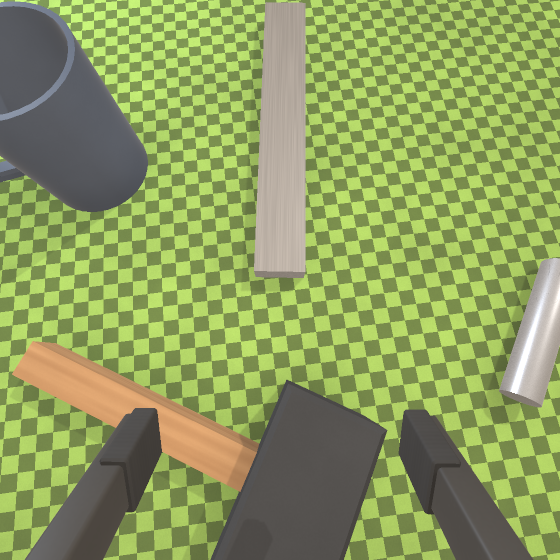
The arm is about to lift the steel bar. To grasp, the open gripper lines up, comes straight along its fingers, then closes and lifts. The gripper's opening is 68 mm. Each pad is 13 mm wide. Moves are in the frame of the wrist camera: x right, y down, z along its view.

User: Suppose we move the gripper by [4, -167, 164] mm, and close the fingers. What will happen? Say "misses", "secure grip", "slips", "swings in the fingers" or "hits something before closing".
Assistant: secure grip

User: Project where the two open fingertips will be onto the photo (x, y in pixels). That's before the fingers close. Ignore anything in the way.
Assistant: [242, 122] and [328, 122]

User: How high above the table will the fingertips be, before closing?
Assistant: 11 mm

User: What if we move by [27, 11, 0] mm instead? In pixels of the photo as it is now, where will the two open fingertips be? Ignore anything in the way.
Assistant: [256, 470] and [496, 472]

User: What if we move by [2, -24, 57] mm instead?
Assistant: [210, 321] and [358, 321]

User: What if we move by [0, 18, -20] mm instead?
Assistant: [127, 552] and [433, 554]

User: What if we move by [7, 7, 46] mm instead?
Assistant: [216, 396] and [376, 397]

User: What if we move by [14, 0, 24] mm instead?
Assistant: [224, 399] and [415, 400]

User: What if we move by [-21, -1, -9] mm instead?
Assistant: [64, 443] and [330, 444]

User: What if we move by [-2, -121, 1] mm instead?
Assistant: [153, 9] and [389, 10]
